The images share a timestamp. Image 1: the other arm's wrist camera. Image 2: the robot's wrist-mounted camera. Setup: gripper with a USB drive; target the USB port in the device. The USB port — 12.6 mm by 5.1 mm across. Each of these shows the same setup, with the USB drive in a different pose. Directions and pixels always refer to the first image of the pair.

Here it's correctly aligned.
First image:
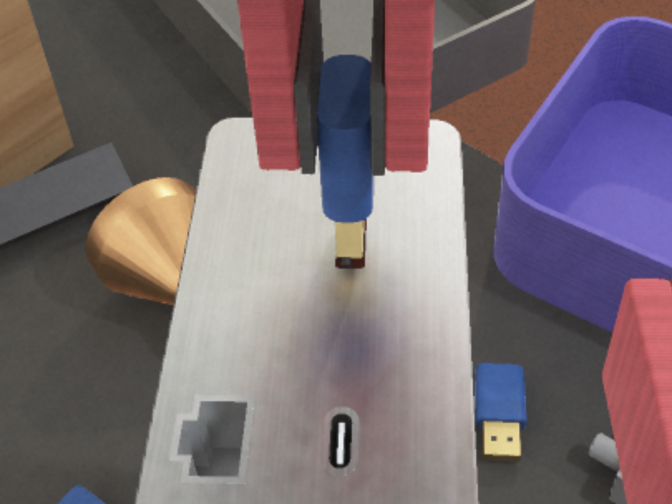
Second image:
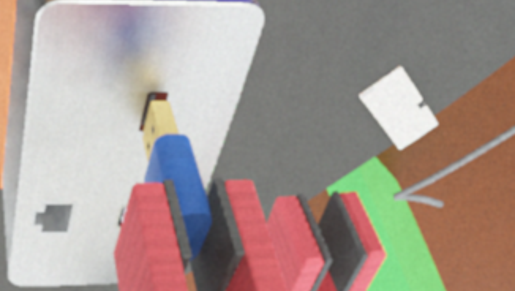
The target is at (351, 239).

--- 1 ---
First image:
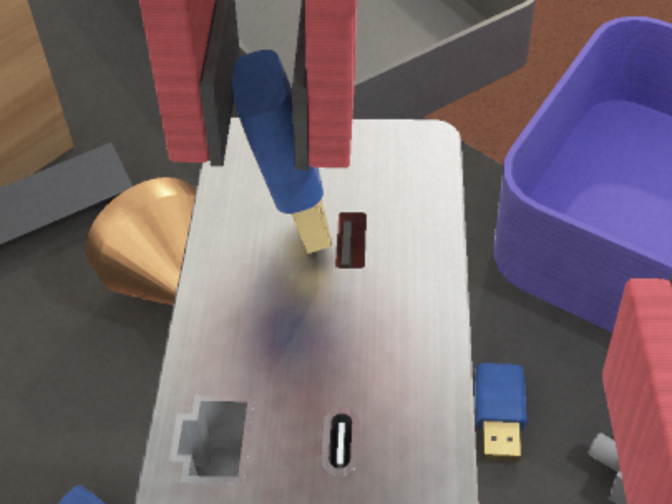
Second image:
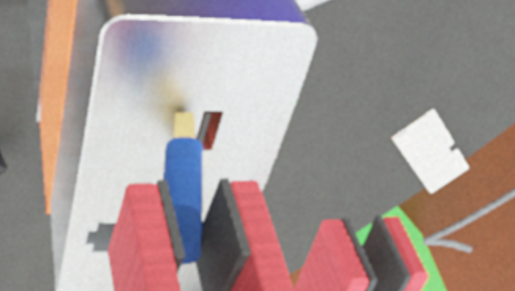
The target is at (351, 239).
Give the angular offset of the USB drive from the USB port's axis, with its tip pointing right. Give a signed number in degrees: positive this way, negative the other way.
12.5
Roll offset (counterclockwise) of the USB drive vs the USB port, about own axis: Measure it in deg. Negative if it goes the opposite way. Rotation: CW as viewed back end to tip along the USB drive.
12.7
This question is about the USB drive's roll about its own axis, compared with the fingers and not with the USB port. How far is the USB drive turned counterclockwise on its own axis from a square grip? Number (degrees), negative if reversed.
12.1
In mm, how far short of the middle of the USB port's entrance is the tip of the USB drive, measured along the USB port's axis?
2 mm

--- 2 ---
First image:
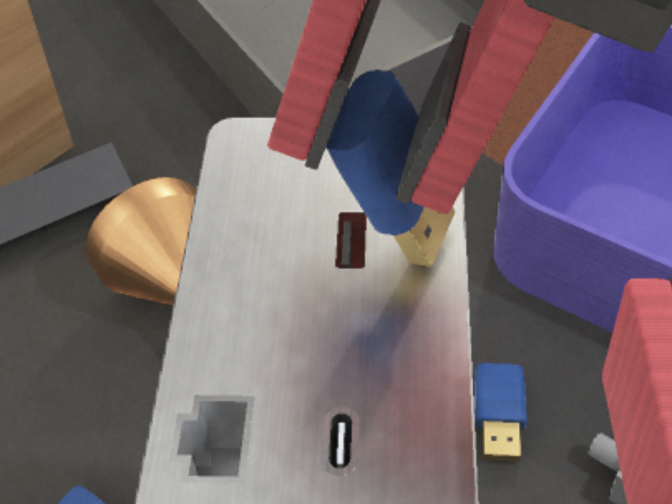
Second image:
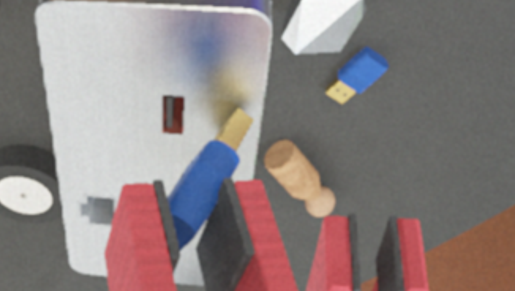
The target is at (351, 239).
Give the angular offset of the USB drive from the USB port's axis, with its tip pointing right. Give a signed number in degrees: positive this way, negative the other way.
21.5
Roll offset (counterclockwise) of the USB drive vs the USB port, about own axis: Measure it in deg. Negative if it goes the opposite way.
-23.4
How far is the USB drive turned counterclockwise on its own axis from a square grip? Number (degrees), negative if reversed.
-9.0
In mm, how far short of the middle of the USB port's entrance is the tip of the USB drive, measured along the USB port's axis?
2 mm

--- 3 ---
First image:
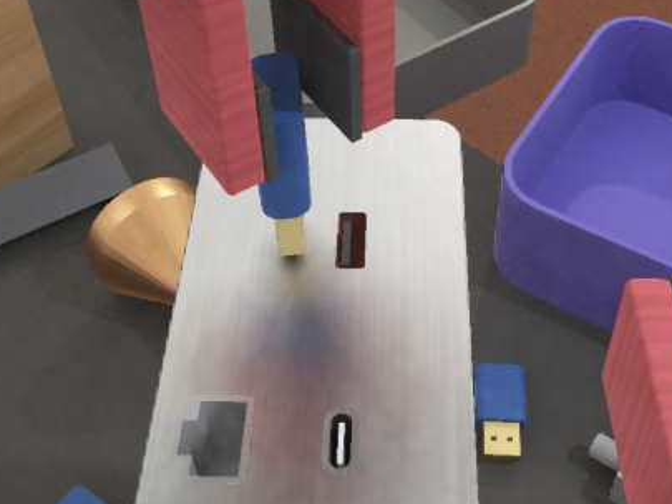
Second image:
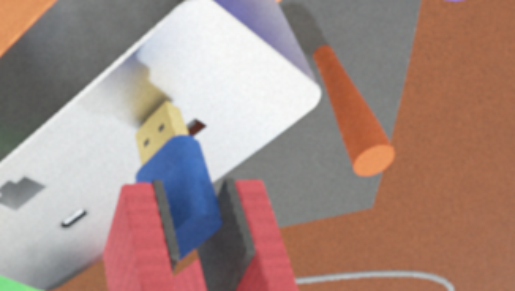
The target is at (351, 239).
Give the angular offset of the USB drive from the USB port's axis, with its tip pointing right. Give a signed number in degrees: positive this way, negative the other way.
0.8
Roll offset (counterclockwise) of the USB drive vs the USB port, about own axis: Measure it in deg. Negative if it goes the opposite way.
7.1
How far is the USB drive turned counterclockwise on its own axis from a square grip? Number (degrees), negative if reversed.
-28.3
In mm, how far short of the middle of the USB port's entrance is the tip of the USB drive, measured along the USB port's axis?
1 mm

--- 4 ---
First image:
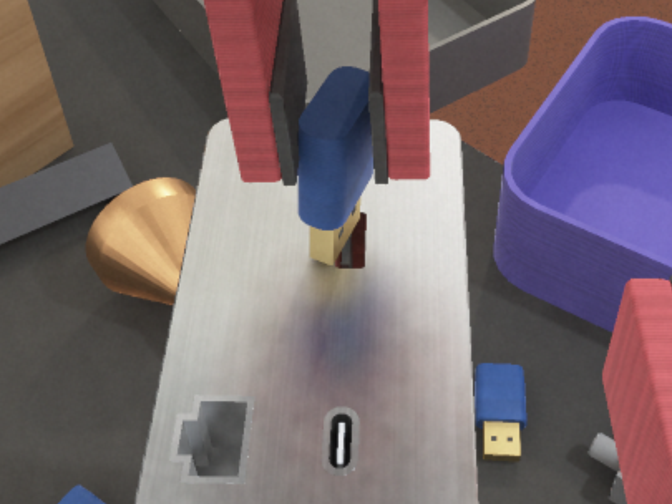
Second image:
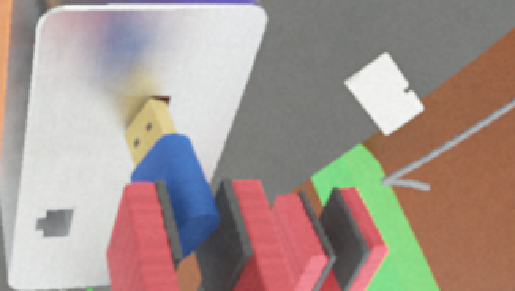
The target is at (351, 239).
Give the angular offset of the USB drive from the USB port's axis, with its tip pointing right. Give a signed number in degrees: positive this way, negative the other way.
-3.1
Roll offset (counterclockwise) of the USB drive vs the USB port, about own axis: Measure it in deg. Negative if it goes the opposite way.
-21.6
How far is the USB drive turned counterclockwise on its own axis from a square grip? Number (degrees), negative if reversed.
-21.7
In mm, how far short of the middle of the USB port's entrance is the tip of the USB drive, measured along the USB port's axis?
1 mm

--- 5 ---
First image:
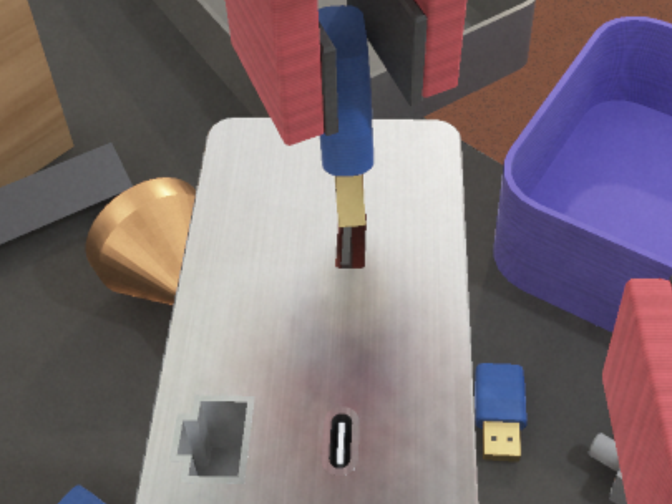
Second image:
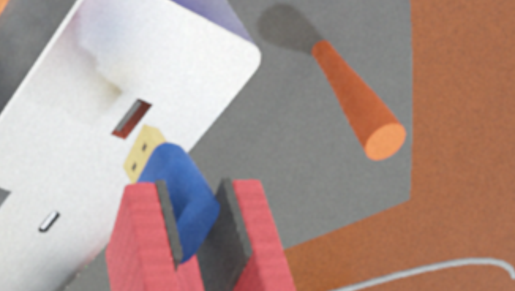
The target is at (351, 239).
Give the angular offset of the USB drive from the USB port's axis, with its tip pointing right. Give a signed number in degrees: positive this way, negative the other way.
1.0
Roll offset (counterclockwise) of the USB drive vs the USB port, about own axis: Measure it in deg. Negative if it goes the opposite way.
6.4
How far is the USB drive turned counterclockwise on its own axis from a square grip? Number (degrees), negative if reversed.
-19.4
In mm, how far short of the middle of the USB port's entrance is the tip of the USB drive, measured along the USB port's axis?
10 mm
